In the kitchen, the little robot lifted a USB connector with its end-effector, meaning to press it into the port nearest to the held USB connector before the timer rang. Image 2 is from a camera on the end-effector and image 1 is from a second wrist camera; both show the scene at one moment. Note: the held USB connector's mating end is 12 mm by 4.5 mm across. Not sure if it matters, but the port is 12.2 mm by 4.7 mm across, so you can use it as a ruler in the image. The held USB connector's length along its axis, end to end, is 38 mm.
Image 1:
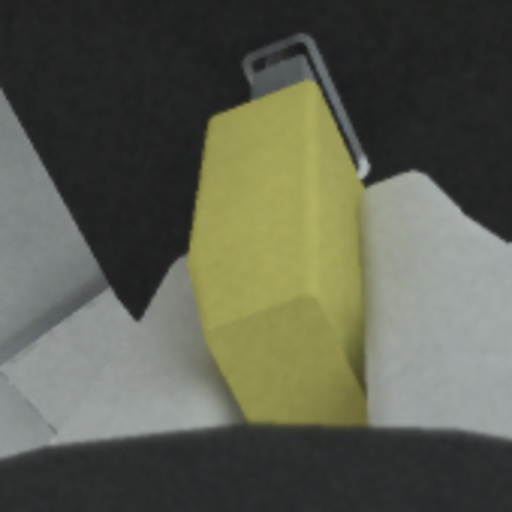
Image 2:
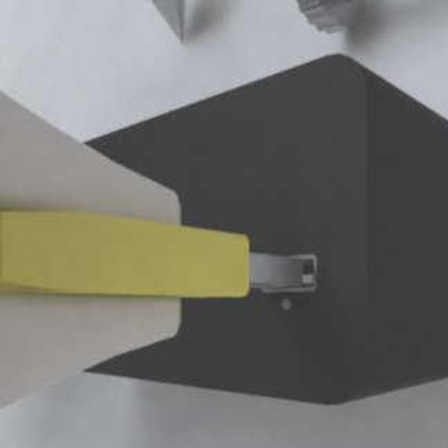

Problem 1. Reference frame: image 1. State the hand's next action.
It's lined up and straight, so push it straight in.

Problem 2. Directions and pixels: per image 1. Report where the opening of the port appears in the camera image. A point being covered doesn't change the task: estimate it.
[306, 116]

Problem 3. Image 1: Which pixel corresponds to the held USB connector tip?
[307, 128]

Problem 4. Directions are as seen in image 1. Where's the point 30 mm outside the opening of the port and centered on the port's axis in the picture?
[306, 311]

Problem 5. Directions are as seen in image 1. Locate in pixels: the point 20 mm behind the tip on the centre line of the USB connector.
[306, 251]

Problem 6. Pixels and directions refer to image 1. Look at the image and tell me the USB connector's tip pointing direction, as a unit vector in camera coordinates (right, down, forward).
[0.00, -0.45, 0.89]

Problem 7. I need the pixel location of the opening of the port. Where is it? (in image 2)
[288, 274]

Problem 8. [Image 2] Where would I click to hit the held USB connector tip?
[278, 273]

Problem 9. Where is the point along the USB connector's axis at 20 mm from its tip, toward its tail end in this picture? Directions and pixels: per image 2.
[157, 264]

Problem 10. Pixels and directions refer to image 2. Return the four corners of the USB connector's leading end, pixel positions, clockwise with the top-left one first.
[254, 261], [304, 257], [304, 285], [254, 287]

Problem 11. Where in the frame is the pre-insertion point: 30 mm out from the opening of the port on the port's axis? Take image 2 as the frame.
[90, 259]

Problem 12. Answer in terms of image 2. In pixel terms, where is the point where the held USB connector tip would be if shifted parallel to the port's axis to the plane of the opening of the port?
[288, 274]

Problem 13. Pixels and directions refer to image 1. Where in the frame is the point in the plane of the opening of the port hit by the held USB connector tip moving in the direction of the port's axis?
[307, 117]
